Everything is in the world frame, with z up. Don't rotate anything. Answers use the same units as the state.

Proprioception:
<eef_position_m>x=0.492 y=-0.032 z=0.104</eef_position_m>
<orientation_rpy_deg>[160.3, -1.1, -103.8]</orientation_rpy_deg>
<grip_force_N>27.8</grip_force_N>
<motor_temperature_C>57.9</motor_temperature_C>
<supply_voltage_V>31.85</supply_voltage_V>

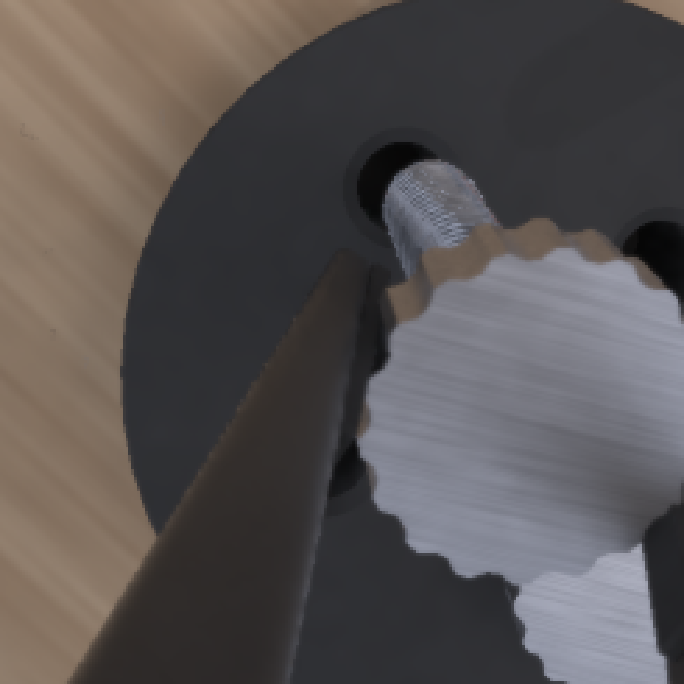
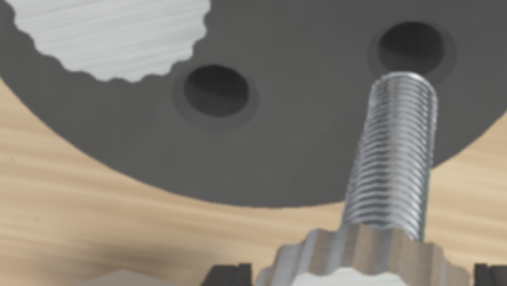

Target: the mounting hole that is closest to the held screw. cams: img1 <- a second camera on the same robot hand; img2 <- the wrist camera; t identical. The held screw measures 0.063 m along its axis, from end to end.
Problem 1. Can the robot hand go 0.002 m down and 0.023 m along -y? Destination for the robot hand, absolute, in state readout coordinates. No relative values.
x=0.492 y=-0.055 z=0.102
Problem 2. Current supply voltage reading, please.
31.85 V
